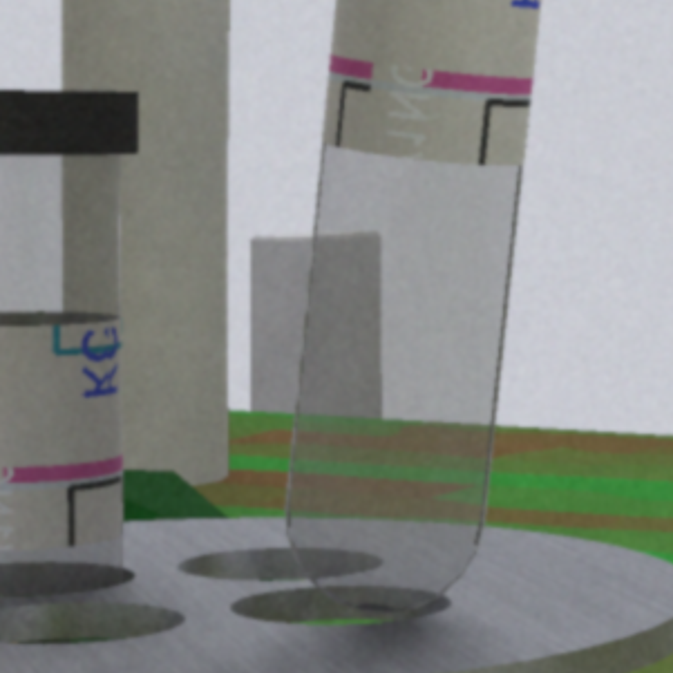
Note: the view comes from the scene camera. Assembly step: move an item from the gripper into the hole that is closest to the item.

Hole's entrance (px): [341, 604]
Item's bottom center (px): [375, 608]
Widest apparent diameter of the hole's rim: 221 px
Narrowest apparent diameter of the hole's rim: 38 px
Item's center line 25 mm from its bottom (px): [400, 376]
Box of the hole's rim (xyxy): [230, 585, 451, 624]
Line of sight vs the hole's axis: 80 degrees
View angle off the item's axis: 76 degrees
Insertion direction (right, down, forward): [-0.01, 1.00, 0.07]
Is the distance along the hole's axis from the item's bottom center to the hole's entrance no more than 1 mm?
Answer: Yes
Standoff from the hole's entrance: 0.4 mm
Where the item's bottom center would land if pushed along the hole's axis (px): [375, 612]
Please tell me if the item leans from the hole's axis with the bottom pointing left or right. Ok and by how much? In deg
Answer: 6 degrees left
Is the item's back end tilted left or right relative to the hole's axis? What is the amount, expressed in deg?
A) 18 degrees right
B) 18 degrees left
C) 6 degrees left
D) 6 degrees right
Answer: D
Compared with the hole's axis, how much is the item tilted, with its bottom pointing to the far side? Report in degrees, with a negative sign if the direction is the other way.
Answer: 3
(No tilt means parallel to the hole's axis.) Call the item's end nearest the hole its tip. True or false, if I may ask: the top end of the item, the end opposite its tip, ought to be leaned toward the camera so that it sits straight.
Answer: False
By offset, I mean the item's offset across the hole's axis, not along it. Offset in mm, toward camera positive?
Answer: 5.1 mm
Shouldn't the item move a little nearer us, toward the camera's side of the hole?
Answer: No
